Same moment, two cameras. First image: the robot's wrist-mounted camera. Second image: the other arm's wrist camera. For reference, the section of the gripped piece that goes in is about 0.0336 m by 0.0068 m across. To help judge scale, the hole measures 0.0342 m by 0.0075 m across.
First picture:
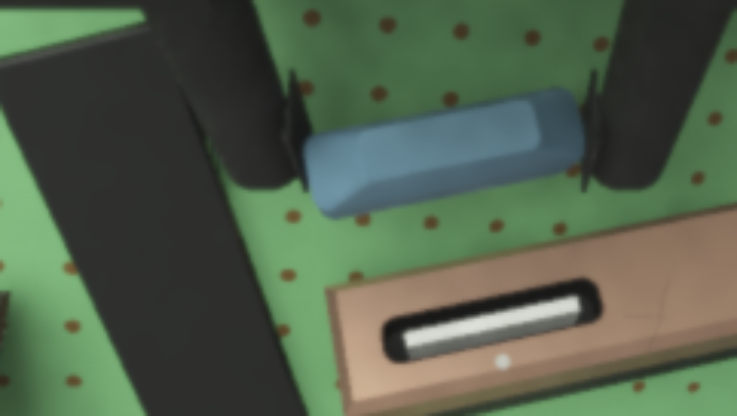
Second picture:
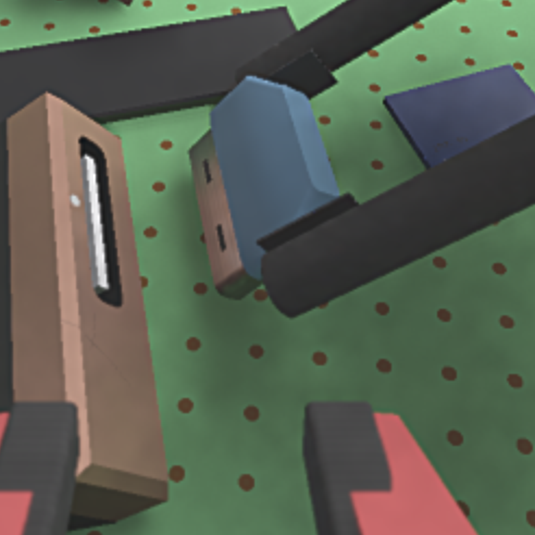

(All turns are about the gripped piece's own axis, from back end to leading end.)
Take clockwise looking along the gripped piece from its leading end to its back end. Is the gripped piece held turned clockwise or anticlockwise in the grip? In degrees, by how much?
12° clockwise

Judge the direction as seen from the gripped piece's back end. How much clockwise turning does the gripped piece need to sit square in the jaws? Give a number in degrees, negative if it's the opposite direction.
+12

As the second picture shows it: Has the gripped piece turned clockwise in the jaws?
No
